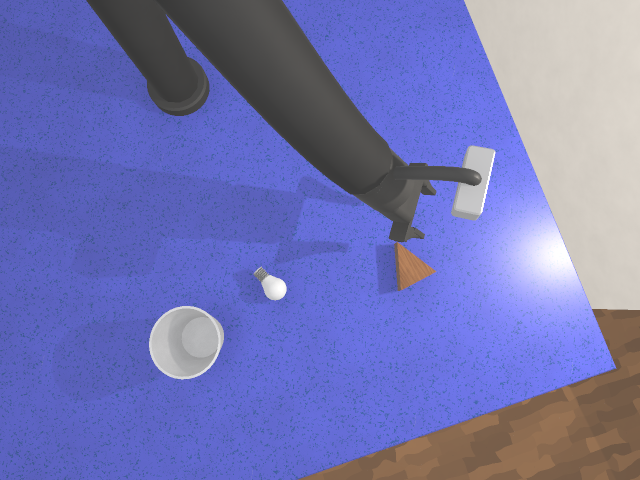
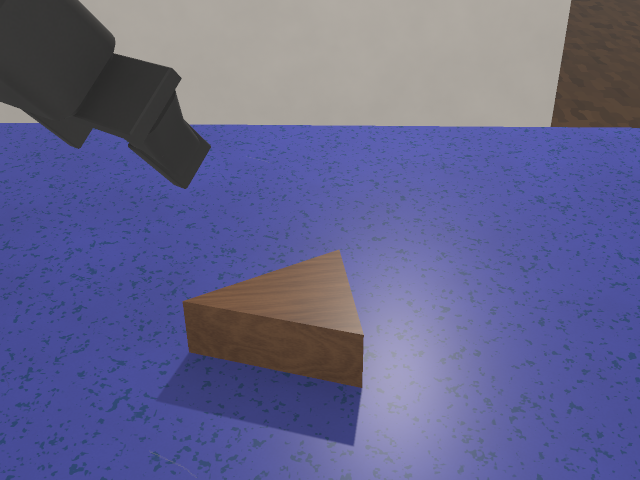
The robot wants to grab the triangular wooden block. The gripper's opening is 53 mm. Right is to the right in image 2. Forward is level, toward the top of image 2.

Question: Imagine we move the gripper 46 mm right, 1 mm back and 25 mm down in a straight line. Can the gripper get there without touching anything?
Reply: Yes.
